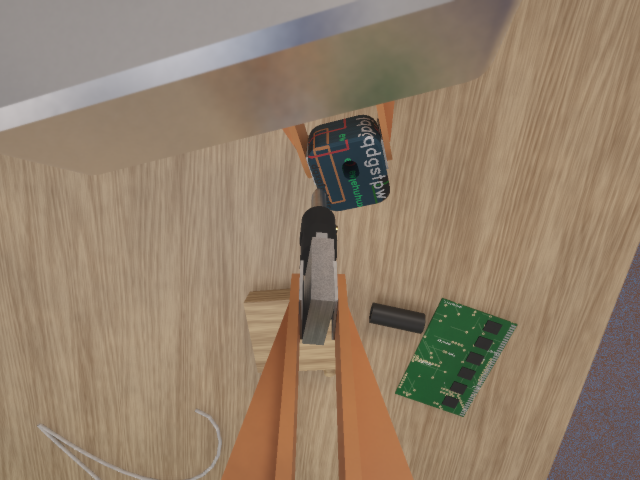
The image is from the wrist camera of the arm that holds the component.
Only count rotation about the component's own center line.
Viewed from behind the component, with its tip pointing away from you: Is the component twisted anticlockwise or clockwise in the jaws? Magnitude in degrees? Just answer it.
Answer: clockwise, 6.9 degrees
